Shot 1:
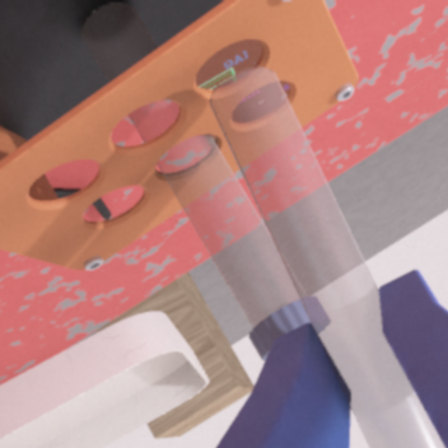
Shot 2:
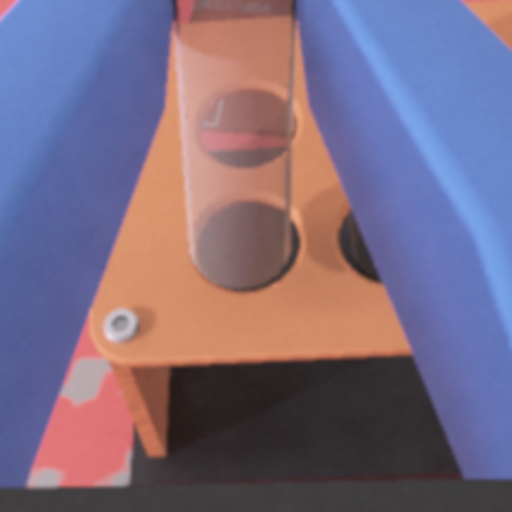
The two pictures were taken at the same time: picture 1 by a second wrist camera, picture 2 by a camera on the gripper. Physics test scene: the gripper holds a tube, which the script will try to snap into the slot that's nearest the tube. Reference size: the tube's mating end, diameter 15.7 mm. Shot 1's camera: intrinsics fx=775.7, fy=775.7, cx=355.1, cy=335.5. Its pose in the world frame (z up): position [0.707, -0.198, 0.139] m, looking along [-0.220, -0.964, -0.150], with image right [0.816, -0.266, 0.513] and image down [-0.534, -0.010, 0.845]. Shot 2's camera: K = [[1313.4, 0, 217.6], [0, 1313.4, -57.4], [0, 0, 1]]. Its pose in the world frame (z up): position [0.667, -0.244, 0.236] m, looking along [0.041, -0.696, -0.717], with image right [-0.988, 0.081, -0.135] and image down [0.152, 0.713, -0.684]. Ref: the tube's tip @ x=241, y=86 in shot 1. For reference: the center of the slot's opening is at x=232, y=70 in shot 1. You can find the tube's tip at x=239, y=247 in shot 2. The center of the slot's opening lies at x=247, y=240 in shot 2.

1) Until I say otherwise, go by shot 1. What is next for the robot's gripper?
Tilt the tube's tail end 6° right and 3° closer to the camera, pivoting on its tip. Move the tube 5.6 mm farther from the camera. Then push it straight in.
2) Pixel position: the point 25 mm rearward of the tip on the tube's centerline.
x=289, y=189
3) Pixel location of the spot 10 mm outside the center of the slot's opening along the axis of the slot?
x=254, y=105
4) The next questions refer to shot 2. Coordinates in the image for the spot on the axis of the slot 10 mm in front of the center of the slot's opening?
x=239, y=207
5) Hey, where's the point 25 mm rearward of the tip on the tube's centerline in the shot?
x=237, y=150
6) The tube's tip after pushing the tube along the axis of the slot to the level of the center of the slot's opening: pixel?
x=245, y=271
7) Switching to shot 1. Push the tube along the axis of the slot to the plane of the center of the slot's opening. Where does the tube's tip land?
x=224, y=59
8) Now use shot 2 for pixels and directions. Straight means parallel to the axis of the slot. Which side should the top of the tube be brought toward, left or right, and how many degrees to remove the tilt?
Left, 7°
